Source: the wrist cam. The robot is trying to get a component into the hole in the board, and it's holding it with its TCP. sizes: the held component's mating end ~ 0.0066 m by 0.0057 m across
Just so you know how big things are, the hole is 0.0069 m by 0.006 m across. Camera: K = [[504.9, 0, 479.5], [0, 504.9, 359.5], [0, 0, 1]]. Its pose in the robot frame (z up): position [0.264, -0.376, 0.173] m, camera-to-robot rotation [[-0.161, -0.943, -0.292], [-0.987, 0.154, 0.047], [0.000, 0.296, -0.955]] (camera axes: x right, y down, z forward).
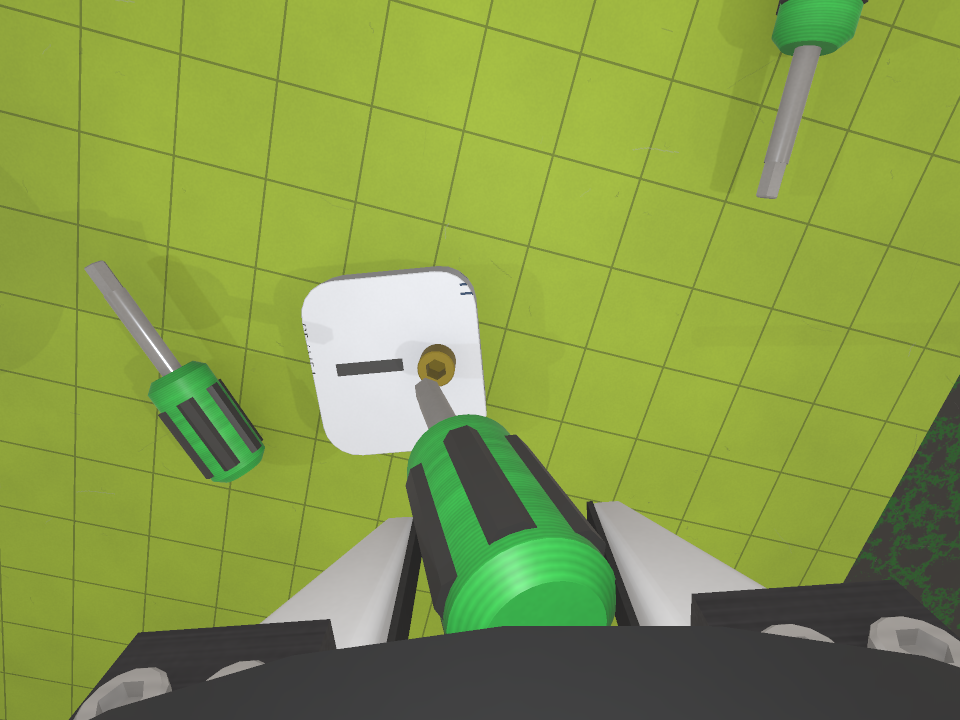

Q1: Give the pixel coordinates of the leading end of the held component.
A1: (426, 389)

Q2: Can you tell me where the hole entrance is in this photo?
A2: (435, 369)

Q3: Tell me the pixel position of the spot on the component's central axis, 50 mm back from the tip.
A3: (472, 486)

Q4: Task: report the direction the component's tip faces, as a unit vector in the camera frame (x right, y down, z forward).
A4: [-0.25, -0.27, 0.93]

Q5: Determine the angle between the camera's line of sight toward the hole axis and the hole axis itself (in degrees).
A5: 19°

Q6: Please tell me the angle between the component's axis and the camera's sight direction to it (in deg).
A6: 21°

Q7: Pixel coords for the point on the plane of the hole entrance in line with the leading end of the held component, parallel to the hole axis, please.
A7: (435, 357)

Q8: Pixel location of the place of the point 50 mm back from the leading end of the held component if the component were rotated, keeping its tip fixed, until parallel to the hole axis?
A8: (395, 497)

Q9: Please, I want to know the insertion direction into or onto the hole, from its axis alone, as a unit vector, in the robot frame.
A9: [0.00, 0.00, -1.00]

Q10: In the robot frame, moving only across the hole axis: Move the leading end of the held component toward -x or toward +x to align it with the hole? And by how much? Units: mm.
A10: -x, 3.9 mm

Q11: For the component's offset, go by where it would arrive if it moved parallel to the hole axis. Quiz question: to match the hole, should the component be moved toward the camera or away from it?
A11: Away from it

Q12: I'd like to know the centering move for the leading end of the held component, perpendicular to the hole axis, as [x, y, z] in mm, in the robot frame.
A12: [-3.9, 0.6, 0.0]

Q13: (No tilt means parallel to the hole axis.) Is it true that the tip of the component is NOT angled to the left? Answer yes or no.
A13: no

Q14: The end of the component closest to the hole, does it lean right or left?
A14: It leans left.

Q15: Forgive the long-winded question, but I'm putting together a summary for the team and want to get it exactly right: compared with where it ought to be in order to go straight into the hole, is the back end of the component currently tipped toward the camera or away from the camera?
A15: Toward

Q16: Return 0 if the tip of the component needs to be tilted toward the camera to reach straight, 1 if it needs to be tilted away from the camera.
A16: 0

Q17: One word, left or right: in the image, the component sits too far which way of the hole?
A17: left
